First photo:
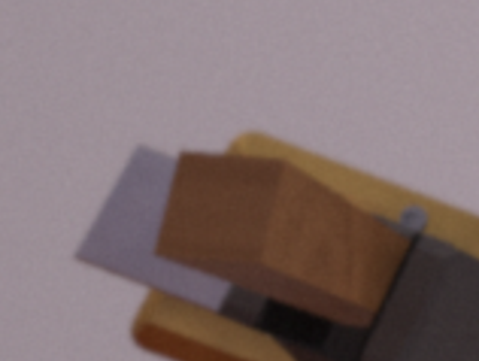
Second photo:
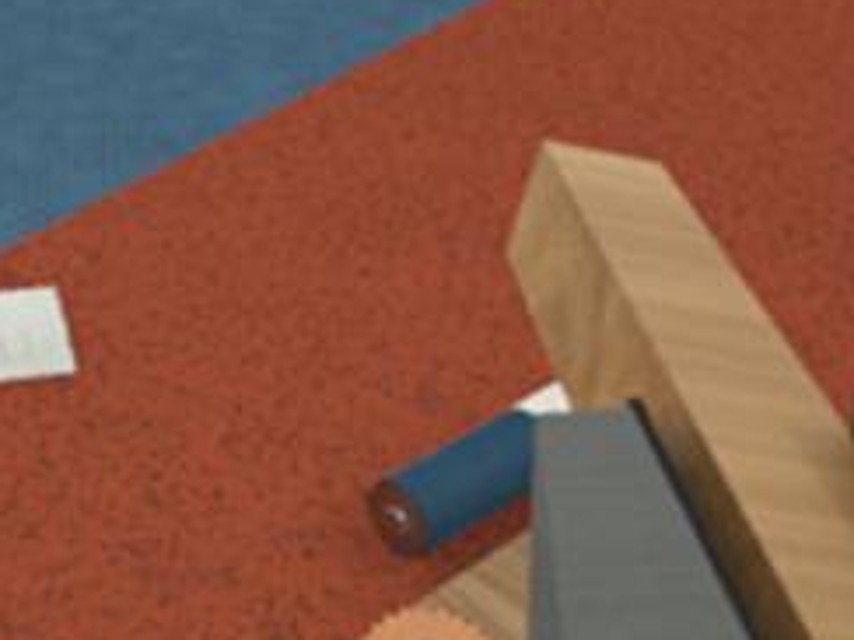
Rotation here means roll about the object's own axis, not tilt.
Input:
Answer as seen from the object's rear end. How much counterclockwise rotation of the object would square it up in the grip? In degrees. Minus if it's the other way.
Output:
16
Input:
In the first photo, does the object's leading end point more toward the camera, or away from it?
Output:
toward
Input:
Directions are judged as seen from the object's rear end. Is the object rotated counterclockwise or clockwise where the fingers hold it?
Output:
clockwise
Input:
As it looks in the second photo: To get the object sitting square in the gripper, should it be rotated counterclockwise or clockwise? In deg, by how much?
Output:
counterclockwise, 16°
